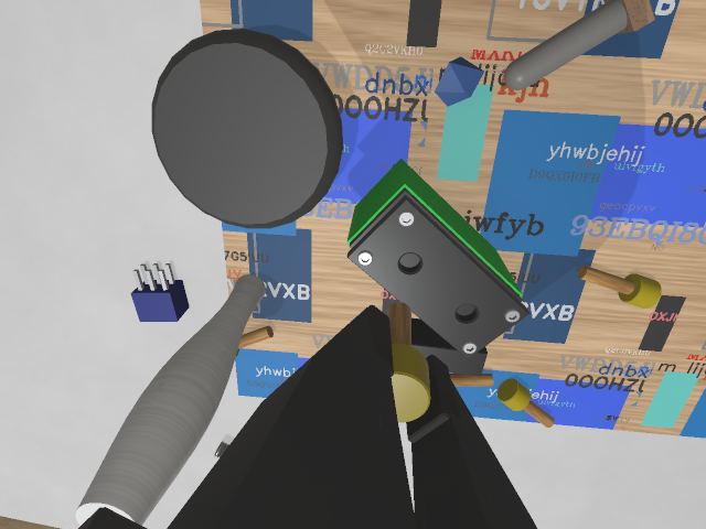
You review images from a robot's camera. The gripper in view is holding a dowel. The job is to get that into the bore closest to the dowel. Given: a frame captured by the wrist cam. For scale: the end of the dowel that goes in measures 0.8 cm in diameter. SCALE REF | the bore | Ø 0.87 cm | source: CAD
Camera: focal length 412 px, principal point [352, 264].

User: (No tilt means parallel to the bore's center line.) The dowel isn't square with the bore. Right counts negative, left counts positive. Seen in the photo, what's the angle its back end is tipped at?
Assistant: 2.5°
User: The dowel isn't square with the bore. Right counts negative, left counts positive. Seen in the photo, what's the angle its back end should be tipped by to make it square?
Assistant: -2.5°
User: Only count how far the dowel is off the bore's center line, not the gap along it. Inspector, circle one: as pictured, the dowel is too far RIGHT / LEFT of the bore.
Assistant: Left
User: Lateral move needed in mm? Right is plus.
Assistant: 5.5 mm
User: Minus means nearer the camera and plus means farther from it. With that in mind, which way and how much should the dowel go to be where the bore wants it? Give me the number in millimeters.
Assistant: -2.5 mm
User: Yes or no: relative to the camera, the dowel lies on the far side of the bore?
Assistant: Yes
